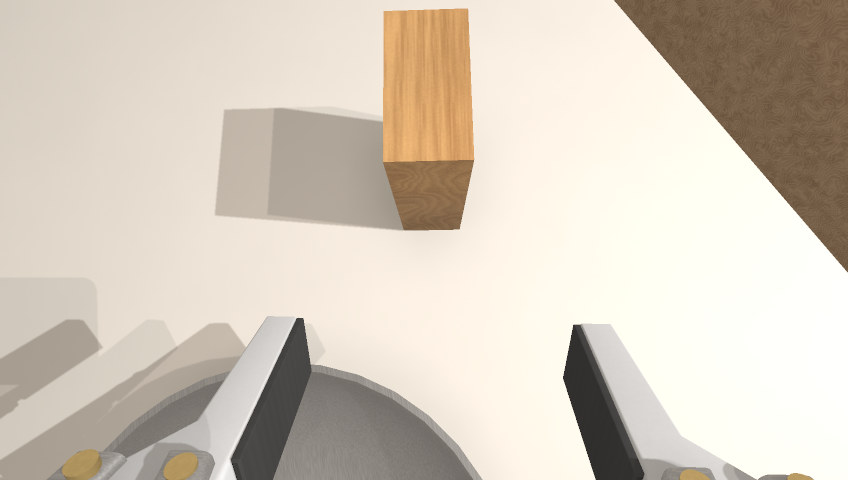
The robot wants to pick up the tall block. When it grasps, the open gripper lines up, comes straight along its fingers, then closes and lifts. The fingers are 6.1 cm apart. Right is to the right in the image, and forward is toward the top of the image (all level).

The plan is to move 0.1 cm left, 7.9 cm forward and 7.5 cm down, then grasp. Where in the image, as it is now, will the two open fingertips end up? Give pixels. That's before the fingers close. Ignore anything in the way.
(364, 158) and (503, 159)

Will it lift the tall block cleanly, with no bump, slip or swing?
Yes
